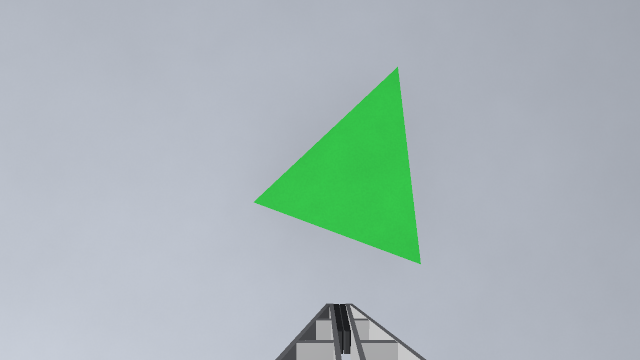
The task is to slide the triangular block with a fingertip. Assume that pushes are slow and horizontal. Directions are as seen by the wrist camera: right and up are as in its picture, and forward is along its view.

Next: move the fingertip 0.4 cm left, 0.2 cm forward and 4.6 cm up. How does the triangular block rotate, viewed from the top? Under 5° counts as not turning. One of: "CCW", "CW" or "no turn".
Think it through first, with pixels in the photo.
The push goes from (339, 313) to (329, 204).
In the photo, it goes mostly up.
The center of mass is at (354, 178).
The push's line passes left of the center of mass.
Pushing up, left of the center of mass, turns it clockwise.
Answer: CW
